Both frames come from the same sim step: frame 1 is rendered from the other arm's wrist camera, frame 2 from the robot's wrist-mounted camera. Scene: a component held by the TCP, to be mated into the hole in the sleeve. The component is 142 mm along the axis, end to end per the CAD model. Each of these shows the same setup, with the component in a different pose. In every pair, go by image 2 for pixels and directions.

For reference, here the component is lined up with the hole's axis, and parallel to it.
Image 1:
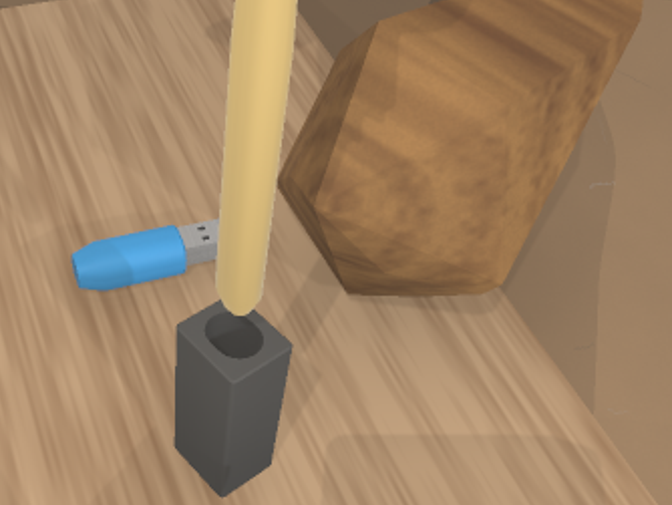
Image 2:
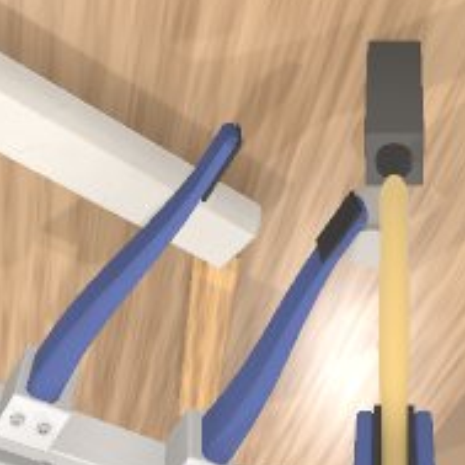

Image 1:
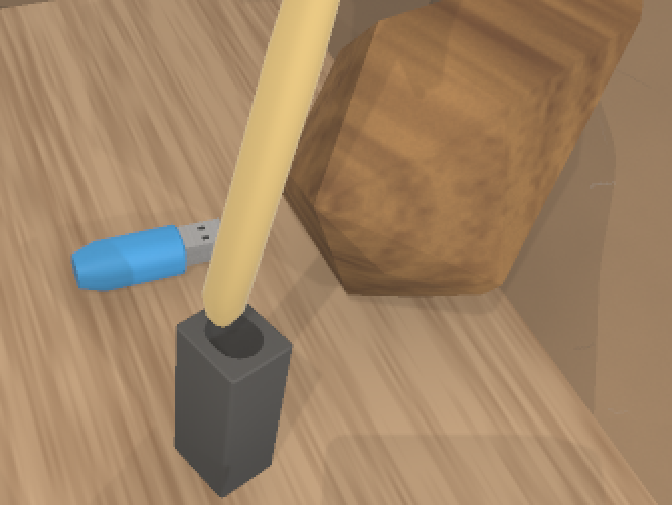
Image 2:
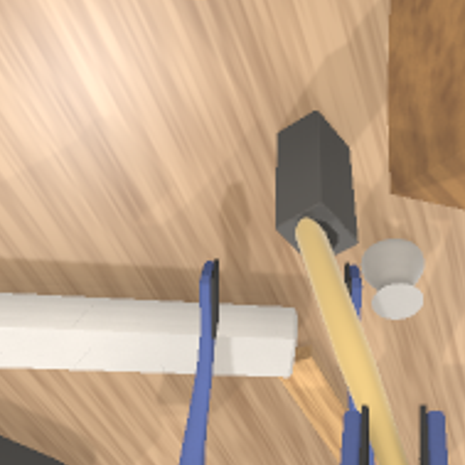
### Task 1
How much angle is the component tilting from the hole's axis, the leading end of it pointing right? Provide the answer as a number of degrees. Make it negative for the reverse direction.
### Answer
-11

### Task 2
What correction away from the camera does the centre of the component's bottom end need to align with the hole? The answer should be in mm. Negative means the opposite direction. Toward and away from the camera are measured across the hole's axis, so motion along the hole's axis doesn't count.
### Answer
+4.0

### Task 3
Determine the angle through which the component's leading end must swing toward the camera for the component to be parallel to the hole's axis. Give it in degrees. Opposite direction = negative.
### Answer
+7

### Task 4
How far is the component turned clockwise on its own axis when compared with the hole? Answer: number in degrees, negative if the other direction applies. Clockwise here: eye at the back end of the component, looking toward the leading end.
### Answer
+2

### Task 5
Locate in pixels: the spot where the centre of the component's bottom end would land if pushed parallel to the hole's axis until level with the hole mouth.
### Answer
[307, 224]
